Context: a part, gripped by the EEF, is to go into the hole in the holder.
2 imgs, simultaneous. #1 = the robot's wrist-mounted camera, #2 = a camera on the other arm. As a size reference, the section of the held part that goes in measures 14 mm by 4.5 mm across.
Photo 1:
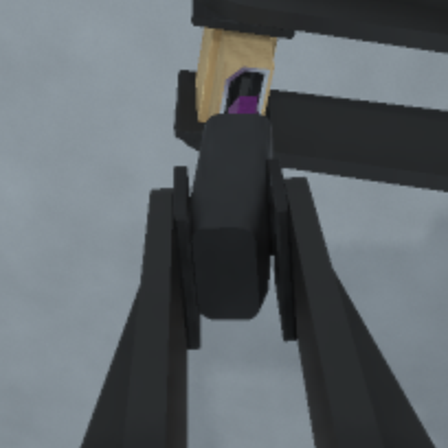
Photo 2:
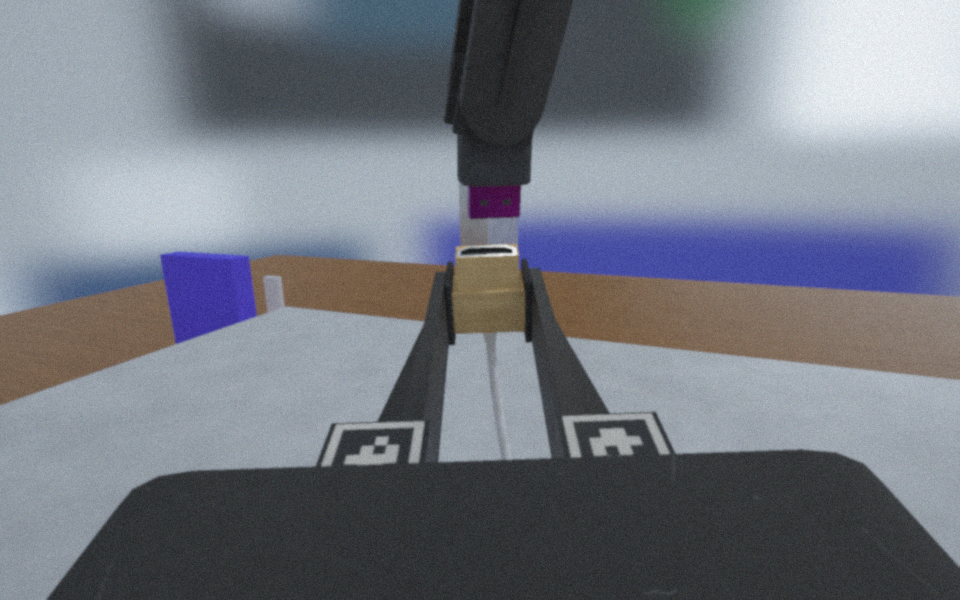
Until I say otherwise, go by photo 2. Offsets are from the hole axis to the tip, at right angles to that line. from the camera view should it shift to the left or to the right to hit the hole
to the left

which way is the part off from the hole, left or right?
right

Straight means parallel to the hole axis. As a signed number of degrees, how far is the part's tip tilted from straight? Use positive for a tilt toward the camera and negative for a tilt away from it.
+8.0°

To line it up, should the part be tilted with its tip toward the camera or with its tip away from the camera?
Tilt it 8.0° with its tip away from the camera.

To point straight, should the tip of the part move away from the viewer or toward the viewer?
away

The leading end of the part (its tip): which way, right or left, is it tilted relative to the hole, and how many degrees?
Left, 3.0°

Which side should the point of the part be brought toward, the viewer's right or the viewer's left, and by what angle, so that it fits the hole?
The viewer's right, 3.0°
